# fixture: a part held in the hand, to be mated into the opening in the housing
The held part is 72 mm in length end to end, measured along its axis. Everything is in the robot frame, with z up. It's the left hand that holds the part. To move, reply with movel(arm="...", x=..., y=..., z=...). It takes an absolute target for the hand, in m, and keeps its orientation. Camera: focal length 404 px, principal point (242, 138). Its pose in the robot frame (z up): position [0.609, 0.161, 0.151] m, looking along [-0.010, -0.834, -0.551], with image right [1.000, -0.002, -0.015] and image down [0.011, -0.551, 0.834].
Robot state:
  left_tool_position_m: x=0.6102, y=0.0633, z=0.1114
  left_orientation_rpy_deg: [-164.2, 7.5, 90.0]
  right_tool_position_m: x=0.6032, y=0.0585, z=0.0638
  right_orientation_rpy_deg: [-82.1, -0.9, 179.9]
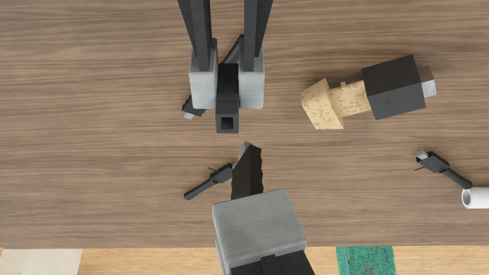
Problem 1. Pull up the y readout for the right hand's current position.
0.0585 m
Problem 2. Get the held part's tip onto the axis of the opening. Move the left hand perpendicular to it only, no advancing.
movel(arm="left", x=0.6044, y=0.0735, z=0.1101)
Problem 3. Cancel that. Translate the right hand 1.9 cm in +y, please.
movel(arm="right", x=0.6032, y=0.0775, z=0.0638)
